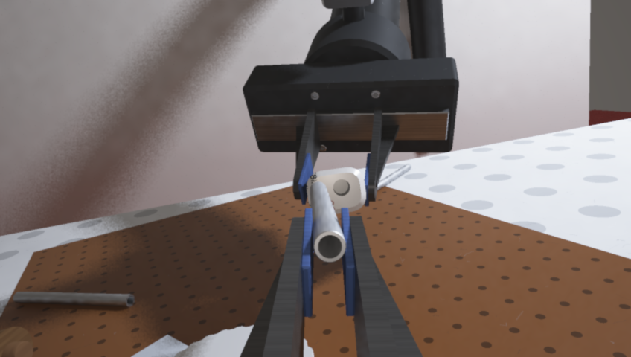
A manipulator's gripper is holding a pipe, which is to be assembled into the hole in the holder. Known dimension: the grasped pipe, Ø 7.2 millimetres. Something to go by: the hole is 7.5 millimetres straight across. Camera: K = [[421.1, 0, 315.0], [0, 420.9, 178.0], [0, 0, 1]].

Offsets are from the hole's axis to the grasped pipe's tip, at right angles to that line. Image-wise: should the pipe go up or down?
Up
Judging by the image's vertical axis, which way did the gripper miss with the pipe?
Down
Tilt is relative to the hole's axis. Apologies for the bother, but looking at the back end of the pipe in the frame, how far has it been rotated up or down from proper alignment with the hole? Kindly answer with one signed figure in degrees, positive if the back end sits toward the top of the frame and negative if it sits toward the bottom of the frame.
-5°
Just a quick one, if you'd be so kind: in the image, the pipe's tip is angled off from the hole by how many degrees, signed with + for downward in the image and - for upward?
-5°
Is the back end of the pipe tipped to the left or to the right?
right
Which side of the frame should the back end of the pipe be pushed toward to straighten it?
Left
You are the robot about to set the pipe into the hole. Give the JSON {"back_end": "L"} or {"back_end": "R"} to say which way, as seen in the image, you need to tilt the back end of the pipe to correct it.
{"back_end": "L"}
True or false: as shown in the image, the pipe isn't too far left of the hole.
False
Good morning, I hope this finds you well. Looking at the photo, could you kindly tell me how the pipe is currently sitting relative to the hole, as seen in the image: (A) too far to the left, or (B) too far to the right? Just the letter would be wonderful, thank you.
A
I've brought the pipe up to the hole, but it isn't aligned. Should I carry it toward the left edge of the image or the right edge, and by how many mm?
The right edge, 10.2 mm
